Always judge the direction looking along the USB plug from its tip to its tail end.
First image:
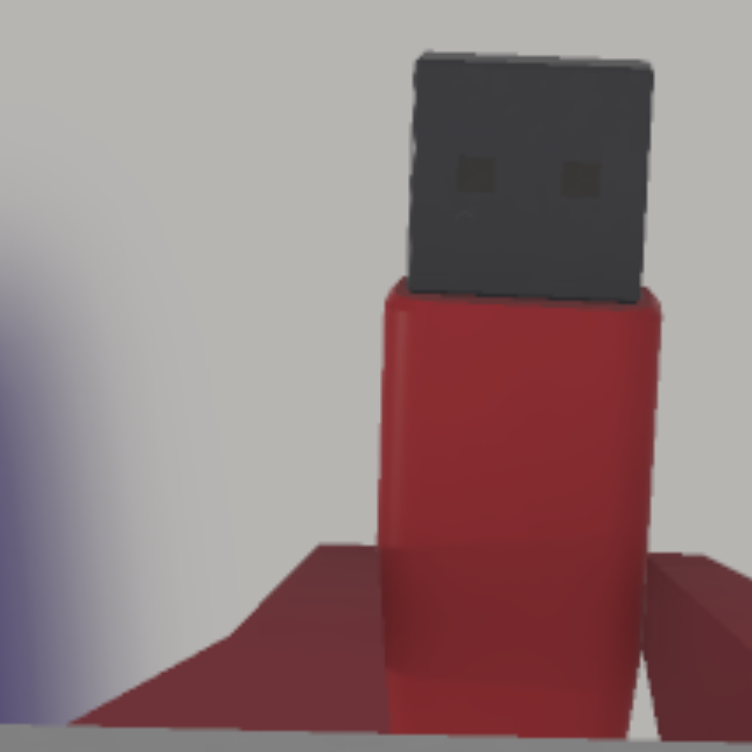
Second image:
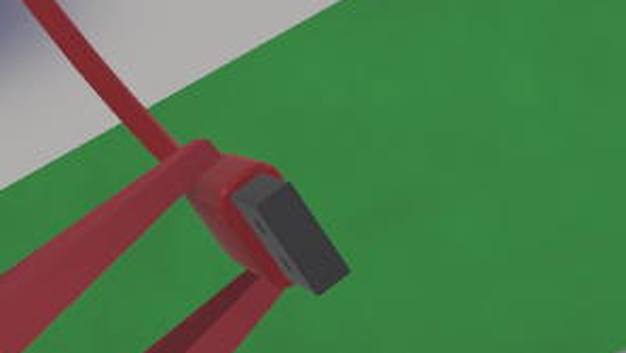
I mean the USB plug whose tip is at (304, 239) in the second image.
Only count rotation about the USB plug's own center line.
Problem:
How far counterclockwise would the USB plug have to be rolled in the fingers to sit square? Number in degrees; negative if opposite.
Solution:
5
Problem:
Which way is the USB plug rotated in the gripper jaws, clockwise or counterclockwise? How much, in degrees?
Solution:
5° clockwise
